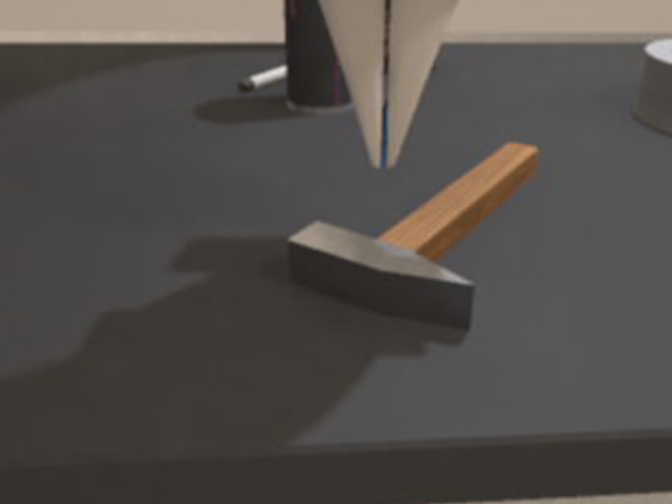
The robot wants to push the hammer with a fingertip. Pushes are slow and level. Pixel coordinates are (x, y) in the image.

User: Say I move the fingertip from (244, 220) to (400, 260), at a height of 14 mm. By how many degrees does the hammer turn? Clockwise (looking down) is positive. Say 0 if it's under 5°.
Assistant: 0
